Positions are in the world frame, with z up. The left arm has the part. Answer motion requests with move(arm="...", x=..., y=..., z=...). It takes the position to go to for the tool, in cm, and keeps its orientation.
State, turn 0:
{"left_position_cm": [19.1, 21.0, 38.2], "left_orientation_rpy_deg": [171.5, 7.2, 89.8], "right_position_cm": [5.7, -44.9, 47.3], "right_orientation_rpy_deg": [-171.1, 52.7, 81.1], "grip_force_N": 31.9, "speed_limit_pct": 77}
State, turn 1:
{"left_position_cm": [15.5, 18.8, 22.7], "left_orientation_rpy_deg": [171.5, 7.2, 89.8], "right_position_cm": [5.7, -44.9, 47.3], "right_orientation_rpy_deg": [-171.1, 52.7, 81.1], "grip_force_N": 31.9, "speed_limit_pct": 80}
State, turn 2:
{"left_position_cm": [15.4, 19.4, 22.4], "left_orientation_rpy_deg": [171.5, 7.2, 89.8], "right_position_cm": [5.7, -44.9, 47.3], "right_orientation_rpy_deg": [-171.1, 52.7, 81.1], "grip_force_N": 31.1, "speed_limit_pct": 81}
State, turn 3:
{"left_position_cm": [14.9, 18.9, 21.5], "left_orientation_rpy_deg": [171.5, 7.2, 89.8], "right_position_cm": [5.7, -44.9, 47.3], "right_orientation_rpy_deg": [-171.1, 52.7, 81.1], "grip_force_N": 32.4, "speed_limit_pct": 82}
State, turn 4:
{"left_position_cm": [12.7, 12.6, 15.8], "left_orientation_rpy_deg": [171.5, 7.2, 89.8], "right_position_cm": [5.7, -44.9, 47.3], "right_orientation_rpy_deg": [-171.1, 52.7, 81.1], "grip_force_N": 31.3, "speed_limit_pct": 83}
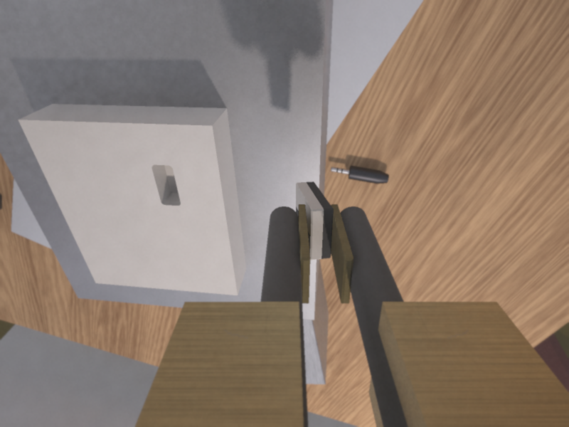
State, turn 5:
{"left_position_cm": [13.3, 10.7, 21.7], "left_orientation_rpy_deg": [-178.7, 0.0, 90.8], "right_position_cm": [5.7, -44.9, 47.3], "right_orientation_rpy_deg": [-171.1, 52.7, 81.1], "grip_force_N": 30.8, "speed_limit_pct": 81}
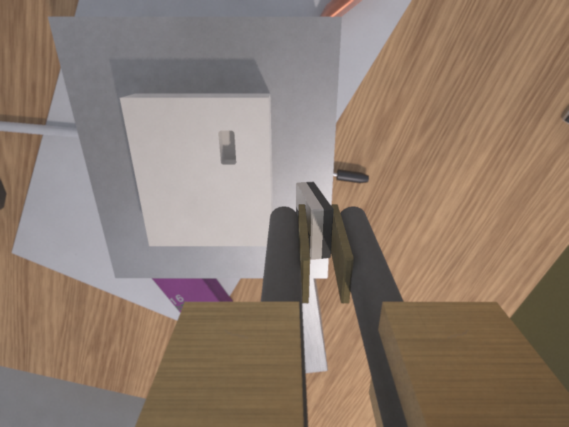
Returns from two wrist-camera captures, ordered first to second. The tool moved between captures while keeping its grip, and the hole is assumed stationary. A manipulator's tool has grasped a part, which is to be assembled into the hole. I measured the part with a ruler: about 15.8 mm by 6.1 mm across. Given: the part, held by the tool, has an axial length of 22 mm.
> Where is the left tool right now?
[13.3, 10.7, 21.7]
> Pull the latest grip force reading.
30.8 N
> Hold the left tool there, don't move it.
move(arm="left", x=13.3, y=10.7, z=21.7)
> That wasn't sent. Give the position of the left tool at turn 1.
[15.5, 18.8, 22.7]
